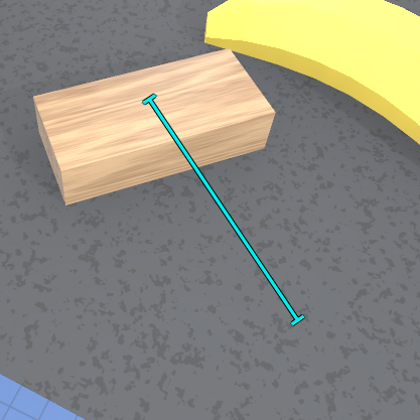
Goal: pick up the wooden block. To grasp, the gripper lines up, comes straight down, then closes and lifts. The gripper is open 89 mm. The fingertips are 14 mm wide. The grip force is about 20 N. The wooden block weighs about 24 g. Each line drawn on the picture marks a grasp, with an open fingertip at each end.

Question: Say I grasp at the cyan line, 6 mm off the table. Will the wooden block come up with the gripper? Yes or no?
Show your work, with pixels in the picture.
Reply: Open fingertips: [149, 99] and [297, 320]
Way in: a finger hits the wooden block at [169, 69].
Answer: No
